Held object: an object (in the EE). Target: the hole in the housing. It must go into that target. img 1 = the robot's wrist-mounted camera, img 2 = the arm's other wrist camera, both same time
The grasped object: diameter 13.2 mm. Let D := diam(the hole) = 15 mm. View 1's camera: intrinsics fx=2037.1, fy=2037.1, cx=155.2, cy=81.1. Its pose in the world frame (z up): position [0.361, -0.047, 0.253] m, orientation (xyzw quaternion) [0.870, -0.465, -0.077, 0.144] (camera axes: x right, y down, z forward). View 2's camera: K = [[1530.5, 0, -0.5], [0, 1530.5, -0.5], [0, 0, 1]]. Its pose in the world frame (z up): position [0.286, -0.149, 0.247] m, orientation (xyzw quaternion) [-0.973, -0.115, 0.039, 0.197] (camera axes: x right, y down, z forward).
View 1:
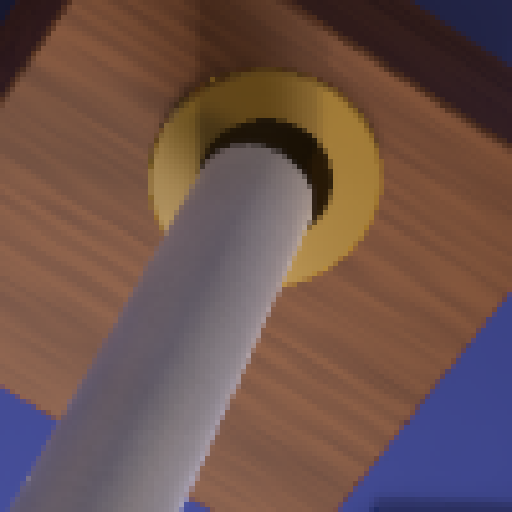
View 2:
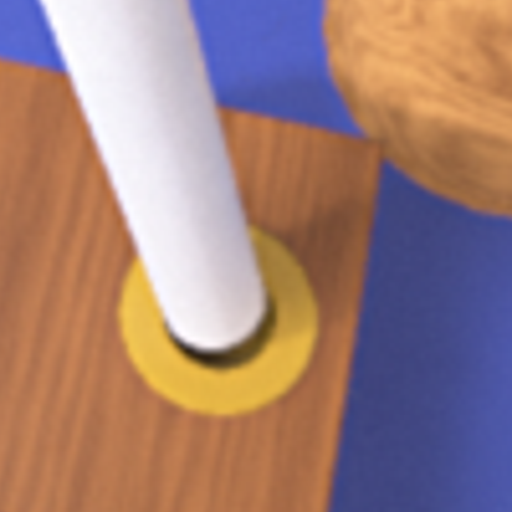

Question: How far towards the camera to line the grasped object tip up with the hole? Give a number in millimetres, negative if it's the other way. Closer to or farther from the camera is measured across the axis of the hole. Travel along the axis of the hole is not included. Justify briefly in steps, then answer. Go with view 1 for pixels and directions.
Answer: View 1: tip at (254, 198), hole at (265, 182)
View 2: tip at (213, 300), hole at (219, 313)
Let g be the gap along the axis, d the offset away from view 1's camera, and s the offset to the right in view 1
s ≈ -1.4 mm
In view 1 it looks 1.6 mm out along the axis: 0.37 g + 0.93 d + 0.01 s = 1.6
In view 2 it looks 1.1 mm out along the axis: 0.23 g - 0.81 d - 0.54 s = 1.1
Solving: g = 3.2 mm, d = 0.5 mm
Answer: 0.5

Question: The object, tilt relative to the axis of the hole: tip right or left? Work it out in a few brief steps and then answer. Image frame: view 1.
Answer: Tip at (254, 198)
50 mm back along its center line: (117, 469)
If it were straight, that would be at (280, 418)
The difference has a component of 170.7 px left
At about 11.49 px/mm, that's 170.7 / 11.49 = 14.9 mm
Its tail end leans asin(14.9 / 50) = 17° that way, so its tip points right
Answer: Right

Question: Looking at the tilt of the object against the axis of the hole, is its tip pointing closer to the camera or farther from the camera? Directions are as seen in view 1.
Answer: Closer

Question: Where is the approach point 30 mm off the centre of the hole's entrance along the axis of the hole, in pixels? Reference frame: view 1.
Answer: (280, 297)

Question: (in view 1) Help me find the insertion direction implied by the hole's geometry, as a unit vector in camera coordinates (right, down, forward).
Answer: [0.00, -0.32, 0.95]

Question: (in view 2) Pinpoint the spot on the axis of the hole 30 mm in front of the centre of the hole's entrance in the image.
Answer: (245, 259)

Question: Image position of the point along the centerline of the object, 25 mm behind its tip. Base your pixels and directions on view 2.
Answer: (184, 211)

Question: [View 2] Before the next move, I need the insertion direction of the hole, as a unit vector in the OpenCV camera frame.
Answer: [0.03, 0.39, 0.92]

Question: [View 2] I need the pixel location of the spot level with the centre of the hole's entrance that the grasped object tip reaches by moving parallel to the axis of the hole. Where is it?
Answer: (211, 305)

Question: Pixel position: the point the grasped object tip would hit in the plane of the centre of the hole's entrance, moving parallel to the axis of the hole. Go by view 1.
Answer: (252, 187)

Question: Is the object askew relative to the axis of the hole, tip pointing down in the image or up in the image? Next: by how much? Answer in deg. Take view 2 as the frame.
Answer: 13 deg down

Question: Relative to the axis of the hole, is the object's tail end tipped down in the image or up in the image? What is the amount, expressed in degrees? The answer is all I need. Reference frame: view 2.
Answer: 13 deg up
